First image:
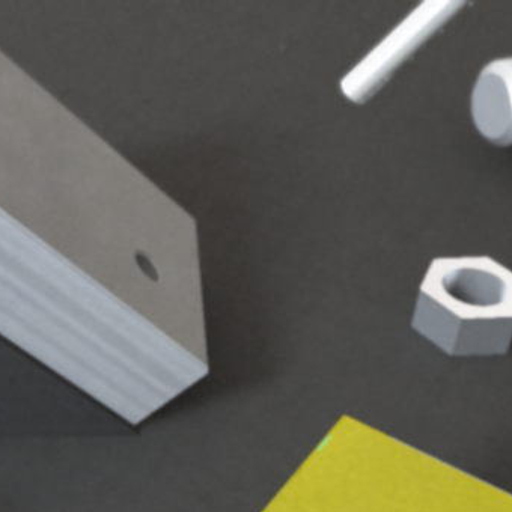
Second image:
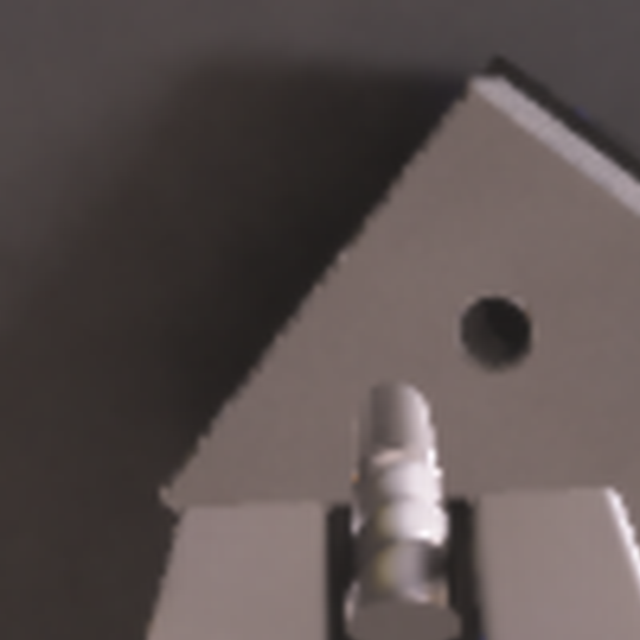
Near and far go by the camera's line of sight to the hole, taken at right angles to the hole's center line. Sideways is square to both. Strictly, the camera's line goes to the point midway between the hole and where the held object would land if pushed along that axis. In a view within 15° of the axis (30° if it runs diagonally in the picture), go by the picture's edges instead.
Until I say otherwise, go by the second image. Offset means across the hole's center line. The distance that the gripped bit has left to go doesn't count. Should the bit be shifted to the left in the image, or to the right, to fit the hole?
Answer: It should be shifted to the right.

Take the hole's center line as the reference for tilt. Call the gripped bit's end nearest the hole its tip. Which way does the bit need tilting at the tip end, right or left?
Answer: Right

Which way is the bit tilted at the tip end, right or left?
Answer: Left

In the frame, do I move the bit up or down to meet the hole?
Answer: up

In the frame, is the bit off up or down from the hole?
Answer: down

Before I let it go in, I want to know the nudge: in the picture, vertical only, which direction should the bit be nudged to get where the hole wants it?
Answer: Up
